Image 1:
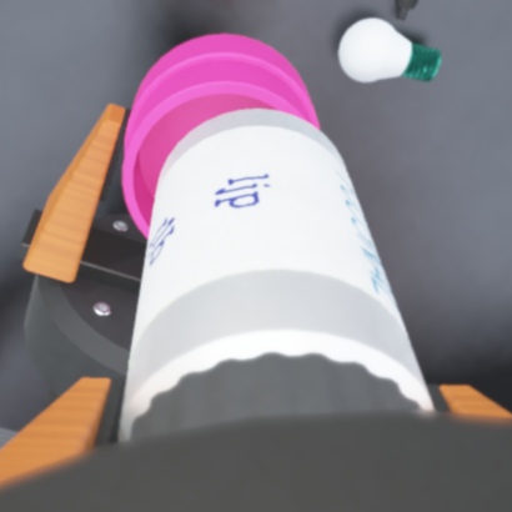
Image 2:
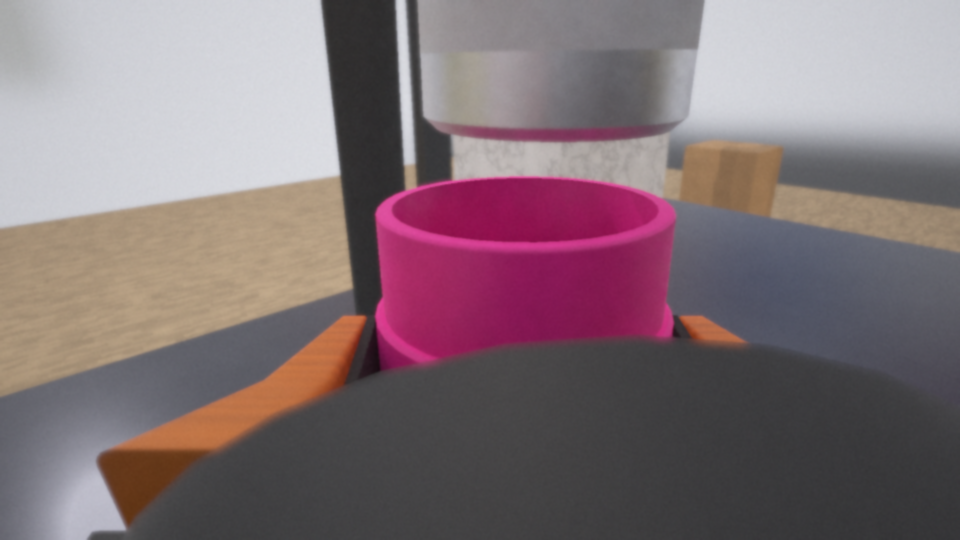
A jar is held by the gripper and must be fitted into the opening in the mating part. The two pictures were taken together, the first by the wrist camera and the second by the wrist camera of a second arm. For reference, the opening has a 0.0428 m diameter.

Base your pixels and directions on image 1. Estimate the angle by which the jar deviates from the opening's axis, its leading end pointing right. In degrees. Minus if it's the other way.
0
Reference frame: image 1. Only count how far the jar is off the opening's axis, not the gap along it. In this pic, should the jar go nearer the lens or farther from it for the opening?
Farther
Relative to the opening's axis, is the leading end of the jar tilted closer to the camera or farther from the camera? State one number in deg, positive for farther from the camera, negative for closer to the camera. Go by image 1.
-1
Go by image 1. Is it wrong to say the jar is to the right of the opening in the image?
No
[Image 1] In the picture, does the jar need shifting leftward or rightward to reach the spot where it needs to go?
It needs shifting leftward.
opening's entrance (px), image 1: [222, 185]
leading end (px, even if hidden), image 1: [251, 199]
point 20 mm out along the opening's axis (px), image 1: [223, 225]
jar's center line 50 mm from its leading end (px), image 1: [265, 346]
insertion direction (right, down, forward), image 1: [0.03, -0.60, 0.80]
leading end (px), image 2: [551, 125]
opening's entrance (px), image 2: [522, 202]
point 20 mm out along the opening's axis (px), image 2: [523, 73]
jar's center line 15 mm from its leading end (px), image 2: [555, 24]
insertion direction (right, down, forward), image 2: [0.02, 0.94, 0.34]
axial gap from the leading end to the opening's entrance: 12.0 mm
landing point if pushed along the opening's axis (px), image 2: [548, 196]
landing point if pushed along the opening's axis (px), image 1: [249, 177]
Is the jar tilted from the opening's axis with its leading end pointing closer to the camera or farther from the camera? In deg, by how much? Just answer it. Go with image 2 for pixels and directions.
farther, 1°
